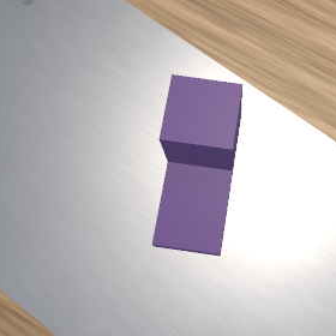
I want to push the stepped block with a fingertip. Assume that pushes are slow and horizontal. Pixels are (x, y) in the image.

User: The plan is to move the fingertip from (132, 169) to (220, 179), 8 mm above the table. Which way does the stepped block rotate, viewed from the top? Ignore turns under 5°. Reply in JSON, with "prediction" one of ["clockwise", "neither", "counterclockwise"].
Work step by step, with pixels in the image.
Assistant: In the image, it goes mostly right.
The center of mass is at (201, 142). Projected to the push's height, it's at (203, 150).
The push's line passes below the center of mass.
Pushing right, below the center of mass, turns it counterclockwise.
Answer: {"prediction": "counterclockwise"}
